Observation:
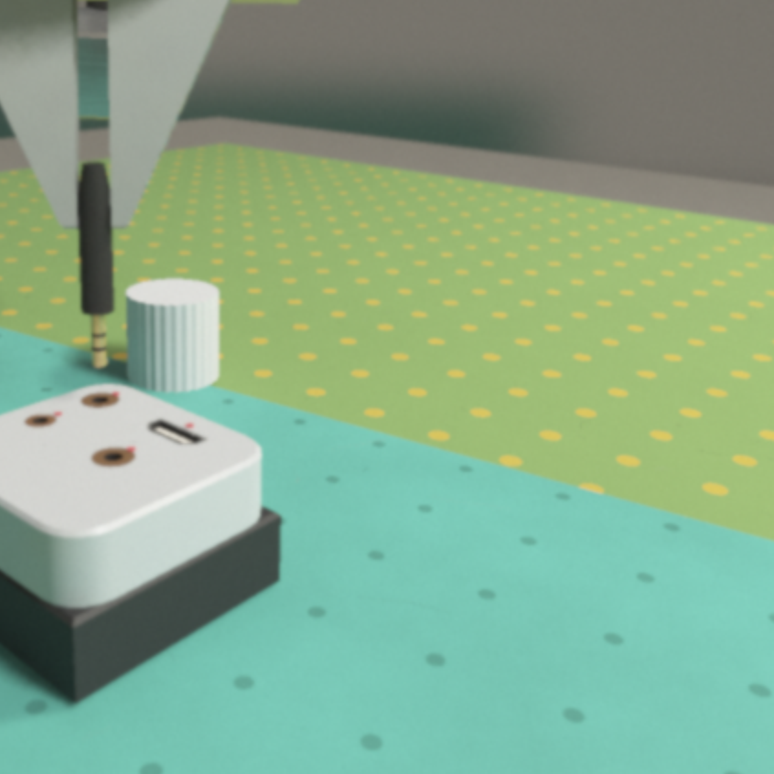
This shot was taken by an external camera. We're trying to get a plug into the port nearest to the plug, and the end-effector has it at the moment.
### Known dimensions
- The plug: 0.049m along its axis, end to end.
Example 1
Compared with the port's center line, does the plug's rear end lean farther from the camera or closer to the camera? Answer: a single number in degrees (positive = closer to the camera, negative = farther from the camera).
0
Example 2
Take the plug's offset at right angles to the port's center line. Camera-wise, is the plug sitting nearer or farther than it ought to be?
farther
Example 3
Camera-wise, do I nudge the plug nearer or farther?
nearer
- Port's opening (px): [100, 400]
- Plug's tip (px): [99, 365]
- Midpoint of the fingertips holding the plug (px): [95, 228]
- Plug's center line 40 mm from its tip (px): [94, 203]
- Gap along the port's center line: 0.74 cm
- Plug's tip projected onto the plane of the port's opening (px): [100, 394]
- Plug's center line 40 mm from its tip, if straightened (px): [94, 203]
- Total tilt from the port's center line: 0 degrees
